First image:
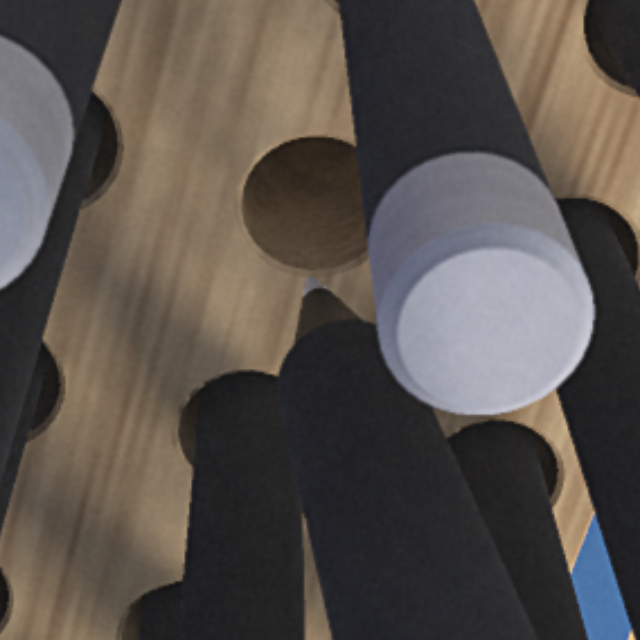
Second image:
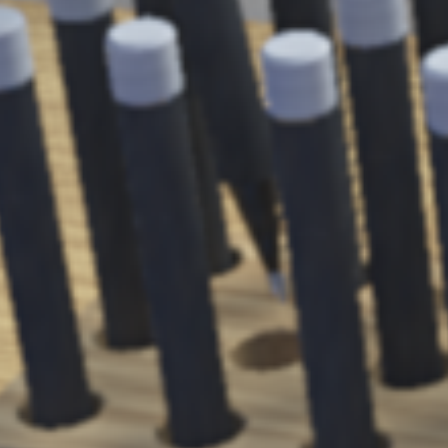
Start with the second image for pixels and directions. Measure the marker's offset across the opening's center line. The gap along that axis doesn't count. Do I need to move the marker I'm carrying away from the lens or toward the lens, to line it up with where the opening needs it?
I need to move it away from the lens.

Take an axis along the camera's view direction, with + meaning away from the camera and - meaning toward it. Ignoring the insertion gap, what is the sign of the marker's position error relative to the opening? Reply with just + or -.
-

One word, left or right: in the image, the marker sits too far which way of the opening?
right

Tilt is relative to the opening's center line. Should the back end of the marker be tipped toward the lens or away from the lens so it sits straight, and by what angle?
Toward the lens, 7°

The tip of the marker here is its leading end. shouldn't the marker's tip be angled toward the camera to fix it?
no

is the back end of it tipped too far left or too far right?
left
